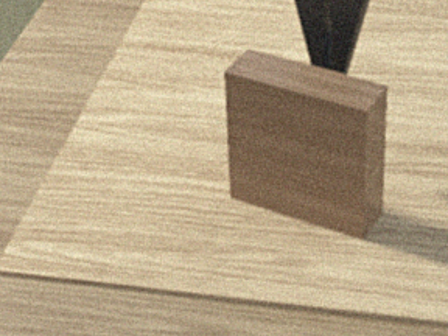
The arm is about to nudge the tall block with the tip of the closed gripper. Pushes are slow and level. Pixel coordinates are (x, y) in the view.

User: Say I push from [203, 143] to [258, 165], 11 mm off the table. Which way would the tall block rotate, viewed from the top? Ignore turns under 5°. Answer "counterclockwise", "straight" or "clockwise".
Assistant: straight
